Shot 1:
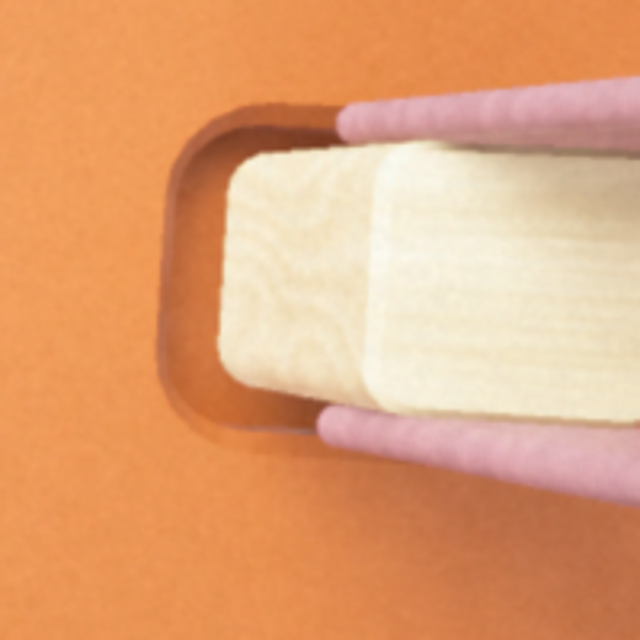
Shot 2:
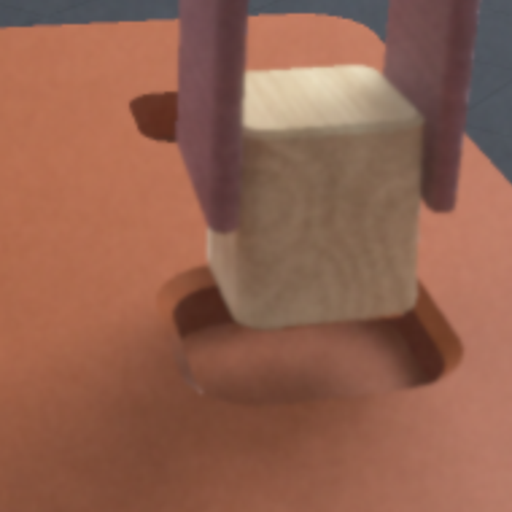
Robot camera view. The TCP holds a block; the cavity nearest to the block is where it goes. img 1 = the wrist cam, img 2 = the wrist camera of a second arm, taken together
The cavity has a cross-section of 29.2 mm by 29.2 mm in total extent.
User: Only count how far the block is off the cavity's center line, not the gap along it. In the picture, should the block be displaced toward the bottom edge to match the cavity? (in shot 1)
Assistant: Yes

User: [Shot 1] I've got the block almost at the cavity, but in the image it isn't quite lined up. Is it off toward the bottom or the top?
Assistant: top

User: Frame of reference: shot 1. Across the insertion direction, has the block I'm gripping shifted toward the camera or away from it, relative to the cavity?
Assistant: It has shifted toward the camera.

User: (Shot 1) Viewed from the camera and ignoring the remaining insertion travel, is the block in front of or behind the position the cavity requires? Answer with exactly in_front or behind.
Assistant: in_front

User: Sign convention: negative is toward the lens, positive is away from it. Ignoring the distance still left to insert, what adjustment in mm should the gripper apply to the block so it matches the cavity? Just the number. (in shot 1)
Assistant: 2.1

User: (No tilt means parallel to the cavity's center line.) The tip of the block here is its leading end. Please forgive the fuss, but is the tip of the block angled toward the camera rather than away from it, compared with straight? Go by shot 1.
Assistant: No
